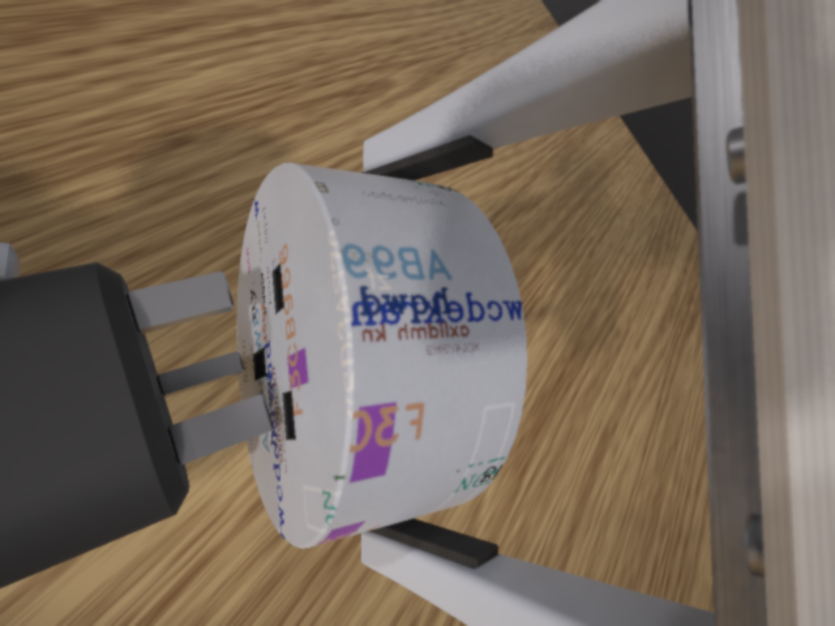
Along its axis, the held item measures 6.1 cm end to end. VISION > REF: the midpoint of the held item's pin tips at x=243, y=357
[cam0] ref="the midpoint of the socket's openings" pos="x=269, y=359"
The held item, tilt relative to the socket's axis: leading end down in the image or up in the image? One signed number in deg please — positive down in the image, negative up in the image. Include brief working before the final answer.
Leading end at x=243, y=357
30 mm back along its center line: x=56, y=414
If it were straight, that would be at x=45, y=370
The difference has a component of 45.7 px down in the image
At about 6.31 px/mm, that's 45.7 / 6.31 = 7.2 mm
Its back end leans asin(7.2 / 30) = 14° that way, so its leading end points up in the image
Answer: -14
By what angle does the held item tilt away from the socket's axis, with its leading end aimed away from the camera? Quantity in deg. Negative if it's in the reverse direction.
-6
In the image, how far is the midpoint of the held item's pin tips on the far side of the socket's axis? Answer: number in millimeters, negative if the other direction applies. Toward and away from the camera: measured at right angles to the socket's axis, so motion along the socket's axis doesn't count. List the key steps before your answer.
Leading end at x=243, y=357, socket at x=269, y=359
Gap along the axis ≈ 3.8 mm
Pushed straight in, it lands at x=264, y=356
Its miss has a component of 4.6 px farther from the camera
Scale that way ≈ 1.37 px/mm
Offset = 4.6 / 1.37 = 3.4 mm
Answer: 3.4
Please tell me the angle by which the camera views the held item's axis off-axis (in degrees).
84°
